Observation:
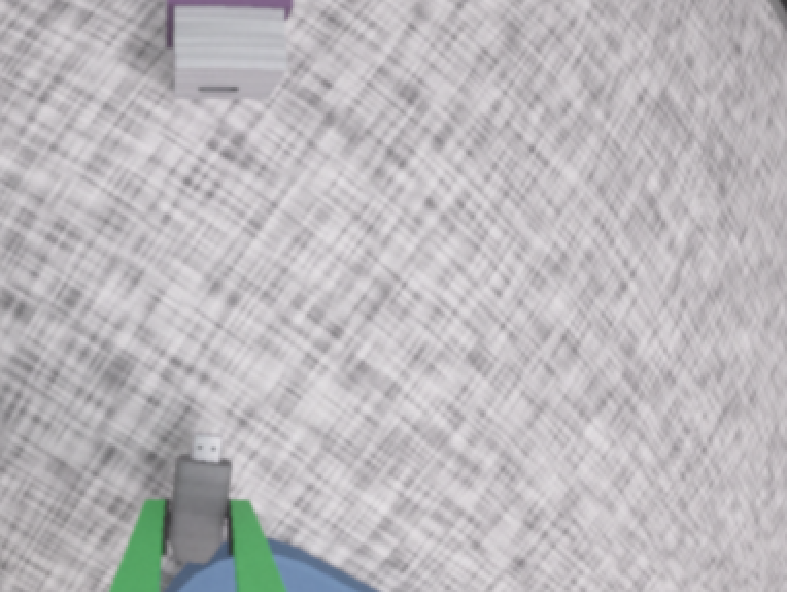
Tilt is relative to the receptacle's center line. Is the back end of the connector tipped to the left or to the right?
left
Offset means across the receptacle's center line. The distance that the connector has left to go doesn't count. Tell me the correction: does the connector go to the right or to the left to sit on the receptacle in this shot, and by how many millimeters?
To the right, 4.5 millimeters
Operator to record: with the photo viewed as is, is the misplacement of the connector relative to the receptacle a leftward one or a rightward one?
Leftward
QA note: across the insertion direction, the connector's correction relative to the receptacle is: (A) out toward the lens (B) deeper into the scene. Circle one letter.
B
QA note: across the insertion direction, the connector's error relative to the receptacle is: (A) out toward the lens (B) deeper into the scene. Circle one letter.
A
